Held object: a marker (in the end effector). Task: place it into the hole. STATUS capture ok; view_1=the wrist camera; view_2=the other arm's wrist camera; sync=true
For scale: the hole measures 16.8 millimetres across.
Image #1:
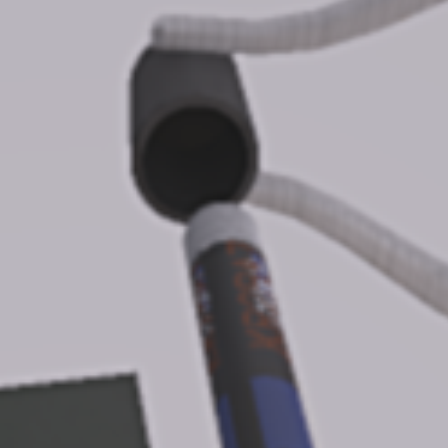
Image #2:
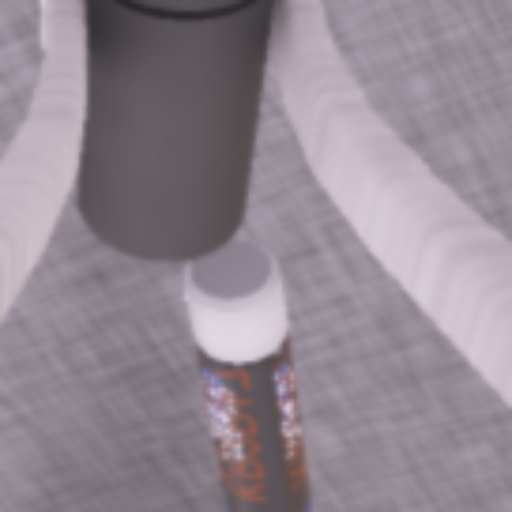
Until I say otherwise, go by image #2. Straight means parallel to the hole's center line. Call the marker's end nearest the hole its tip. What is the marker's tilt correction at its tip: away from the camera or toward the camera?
The tip needs 2.5° toward the camera.

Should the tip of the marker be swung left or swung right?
It should be swung right.

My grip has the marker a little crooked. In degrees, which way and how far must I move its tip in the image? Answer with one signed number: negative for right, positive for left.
-11.3°

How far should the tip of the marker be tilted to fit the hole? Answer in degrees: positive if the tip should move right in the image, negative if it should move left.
+11.3°

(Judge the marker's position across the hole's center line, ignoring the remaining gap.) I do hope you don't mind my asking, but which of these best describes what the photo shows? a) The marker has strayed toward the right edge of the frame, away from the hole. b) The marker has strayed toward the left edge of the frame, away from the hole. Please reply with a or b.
a

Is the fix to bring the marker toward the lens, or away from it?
Away from the lens, 2.7 mm.

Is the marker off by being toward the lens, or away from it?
Toward the lens, 2.7 mm.

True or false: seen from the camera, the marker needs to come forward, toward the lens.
False
